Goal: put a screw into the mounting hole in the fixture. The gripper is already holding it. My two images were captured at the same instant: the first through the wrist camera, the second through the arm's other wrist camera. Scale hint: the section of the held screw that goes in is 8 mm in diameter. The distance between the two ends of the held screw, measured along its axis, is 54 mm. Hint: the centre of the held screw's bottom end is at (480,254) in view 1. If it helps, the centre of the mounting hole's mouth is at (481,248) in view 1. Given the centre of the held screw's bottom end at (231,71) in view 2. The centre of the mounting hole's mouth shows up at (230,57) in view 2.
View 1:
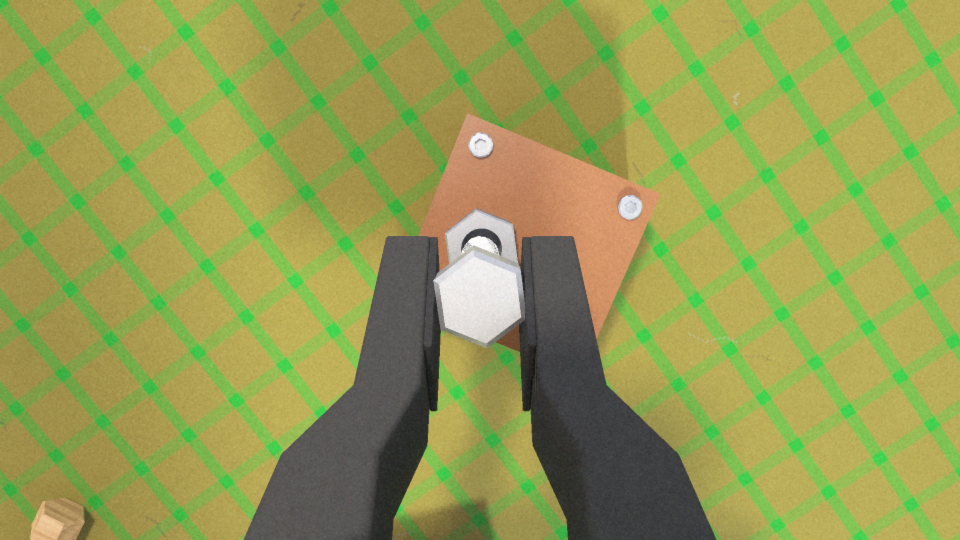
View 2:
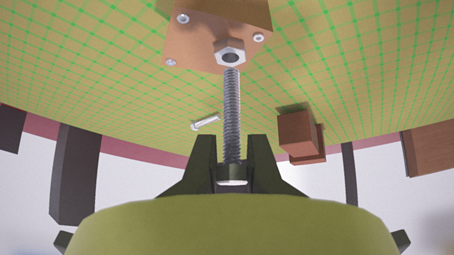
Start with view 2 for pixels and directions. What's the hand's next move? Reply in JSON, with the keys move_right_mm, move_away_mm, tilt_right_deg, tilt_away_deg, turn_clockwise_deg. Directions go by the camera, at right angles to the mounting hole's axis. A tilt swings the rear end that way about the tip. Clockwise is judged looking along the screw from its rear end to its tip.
{"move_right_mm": -0.3, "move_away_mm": 0.3, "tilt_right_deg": 0, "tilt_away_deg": 0, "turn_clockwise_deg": 0}
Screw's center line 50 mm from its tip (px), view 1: (480,295)
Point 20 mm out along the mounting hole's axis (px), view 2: (230,91)
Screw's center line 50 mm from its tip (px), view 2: (231,174)
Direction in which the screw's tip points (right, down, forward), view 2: [0.00, -0.95, 0.33]
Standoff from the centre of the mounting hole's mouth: 8 mm
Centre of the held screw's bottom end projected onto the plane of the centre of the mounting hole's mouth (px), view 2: (231,57)
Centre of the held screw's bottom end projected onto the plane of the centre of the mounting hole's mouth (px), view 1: (480,249)
